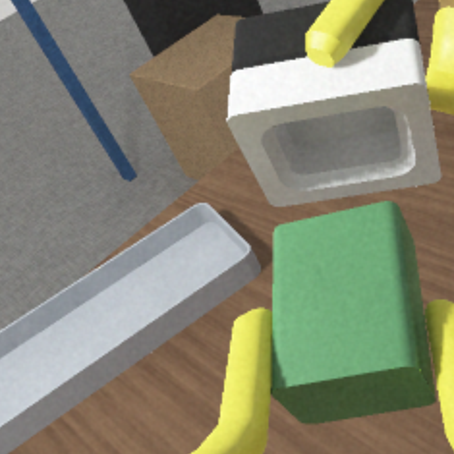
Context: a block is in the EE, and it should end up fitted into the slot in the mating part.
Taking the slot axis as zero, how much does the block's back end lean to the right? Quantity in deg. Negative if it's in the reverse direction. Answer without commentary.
1
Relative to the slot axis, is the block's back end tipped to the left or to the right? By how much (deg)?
right, 1°
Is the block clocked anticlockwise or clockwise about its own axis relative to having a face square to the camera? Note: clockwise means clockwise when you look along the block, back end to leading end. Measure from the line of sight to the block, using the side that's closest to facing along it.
anticlockwise
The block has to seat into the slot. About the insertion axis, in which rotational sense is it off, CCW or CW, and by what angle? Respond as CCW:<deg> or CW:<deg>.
CCW:5
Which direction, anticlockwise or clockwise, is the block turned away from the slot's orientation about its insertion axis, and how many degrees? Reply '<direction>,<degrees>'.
anticlockwise,5
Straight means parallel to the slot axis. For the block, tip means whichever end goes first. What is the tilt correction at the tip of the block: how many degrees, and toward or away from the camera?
2° toward the camera
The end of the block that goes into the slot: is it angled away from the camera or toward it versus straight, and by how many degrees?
Away from the camera, 2°
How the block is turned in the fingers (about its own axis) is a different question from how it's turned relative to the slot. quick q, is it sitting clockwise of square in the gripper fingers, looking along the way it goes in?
no
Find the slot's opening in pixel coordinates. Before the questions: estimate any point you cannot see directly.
(340, 151)
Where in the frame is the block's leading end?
(345, 237)
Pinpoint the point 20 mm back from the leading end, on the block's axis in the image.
(353, 365)
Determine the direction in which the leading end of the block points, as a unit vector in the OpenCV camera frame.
[-0.05, -0.76, 0.64]
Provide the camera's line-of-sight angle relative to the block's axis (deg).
56°
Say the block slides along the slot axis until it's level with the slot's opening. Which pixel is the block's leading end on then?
(341, 150)
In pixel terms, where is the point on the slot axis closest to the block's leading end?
(344, 239)
